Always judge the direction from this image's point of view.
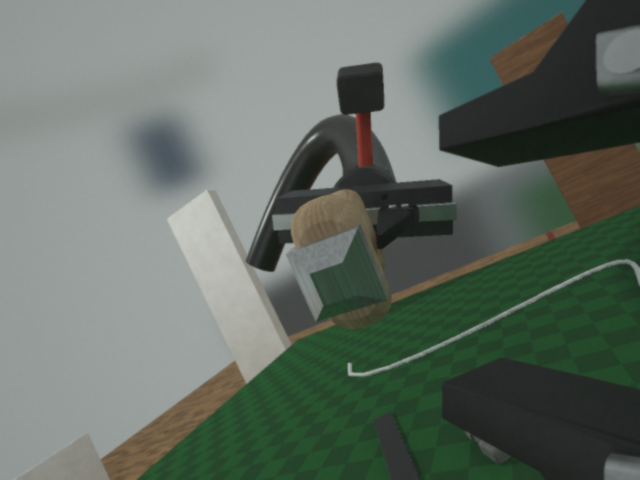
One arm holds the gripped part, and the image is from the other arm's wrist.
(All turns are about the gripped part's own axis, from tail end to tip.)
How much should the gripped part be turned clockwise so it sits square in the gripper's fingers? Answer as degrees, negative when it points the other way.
18
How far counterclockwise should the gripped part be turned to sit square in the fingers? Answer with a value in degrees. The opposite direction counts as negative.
-18
